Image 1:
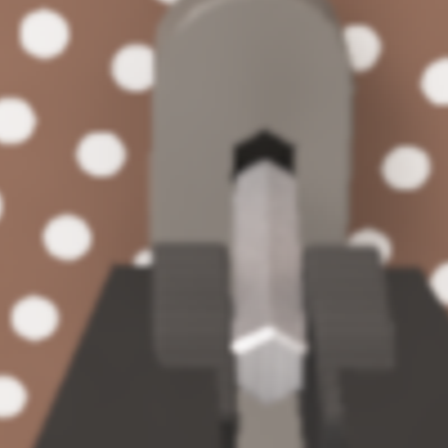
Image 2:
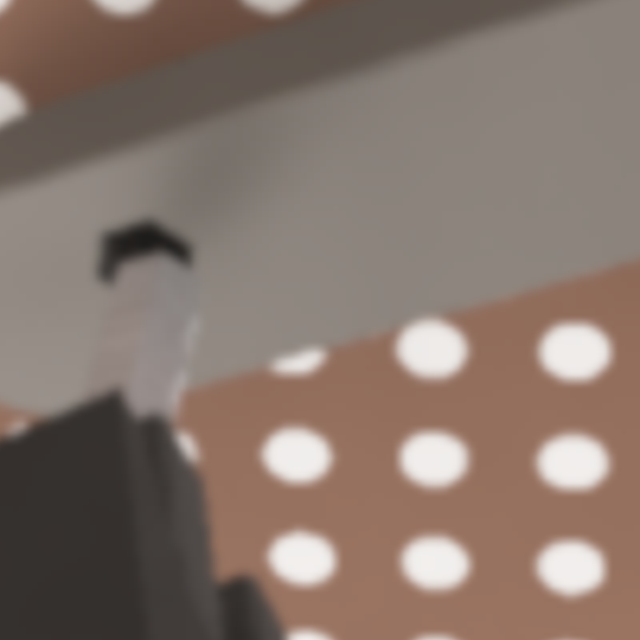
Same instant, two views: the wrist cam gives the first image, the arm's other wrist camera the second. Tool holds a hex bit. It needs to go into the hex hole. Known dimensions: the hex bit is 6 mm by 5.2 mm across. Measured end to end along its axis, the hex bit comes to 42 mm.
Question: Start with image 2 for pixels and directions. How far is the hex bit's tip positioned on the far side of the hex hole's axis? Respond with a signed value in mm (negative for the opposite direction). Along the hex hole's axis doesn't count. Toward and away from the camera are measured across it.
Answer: -0.8
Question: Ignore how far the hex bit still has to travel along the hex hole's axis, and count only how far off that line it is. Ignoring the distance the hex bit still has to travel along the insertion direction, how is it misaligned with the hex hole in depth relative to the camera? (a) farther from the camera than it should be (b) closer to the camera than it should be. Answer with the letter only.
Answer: b
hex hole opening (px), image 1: (264, 163)
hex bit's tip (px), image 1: (265, 191)
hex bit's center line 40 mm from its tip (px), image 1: (268, 360)
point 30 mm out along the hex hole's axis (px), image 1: (285, 295)
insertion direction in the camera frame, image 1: [0.01, -0.37, 0.93]
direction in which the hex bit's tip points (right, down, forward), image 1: [0.06, -0.32, 0.95]
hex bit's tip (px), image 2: (159, 285)
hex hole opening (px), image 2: (144, 262)
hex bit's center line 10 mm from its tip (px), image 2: (133, 391)
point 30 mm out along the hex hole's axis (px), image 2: (72, 571)
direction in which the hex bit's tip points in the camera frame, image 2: [0.22, -0.66, 0.72]
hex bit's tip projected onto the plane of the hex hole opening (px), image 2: (166, 256)
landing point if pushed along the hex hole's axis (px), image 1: (263, 178)
